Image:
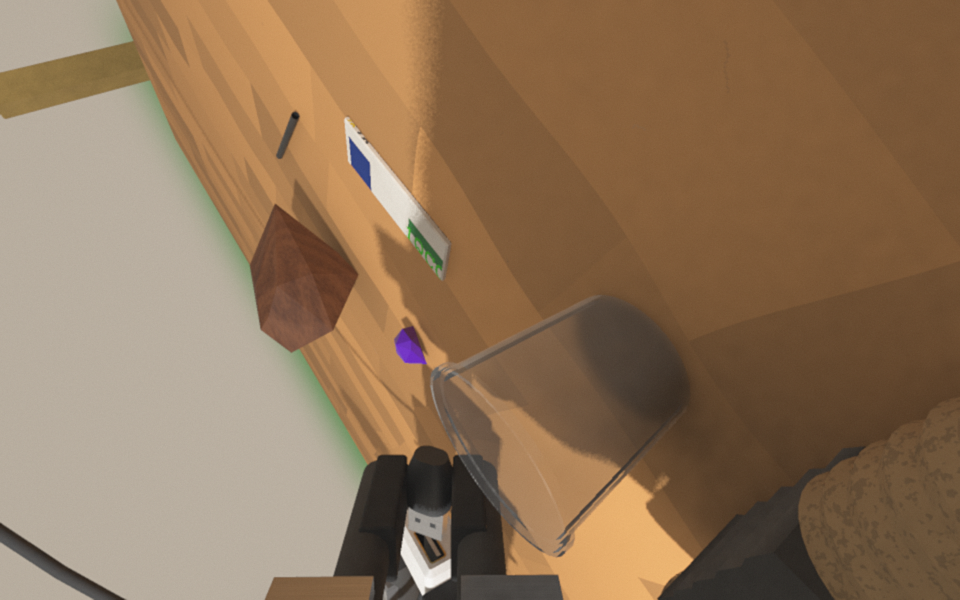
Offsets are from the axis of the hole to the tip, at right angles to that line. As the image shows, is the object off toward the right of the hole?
No

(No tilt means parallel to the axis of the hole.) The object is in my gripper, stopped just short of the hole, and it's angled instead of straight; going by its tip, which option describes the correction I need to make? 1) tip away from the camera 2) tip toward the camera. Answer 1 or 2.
1

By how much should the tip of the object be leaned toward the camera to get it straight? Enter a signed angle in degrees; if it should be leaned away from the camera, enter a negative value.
-6°

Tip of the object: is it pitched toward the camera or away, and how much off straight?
Toward, 6°

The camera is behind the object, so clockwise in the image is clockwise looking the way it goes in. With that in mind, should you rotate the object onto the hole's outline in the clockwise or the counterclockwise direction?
Rotate it in the clockwise direction.

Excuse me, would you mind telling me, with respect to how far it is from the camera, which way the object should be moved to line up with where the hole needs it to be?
Farther from the camera

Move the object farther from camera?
Yes

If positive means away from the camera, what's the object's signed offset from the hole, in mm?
-1.3 mm

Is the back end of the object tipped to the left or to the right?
right

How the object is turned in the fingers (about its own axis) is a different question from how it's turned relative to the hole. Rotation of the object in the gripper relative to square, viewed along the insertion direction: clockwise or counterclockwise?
Clockwise

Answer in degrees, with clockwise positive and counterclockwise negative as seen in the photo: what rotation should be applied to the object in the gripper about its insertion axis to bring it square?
-21°

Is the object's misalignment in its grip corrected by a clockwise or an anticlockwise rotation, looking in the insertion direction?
Anticlockwise
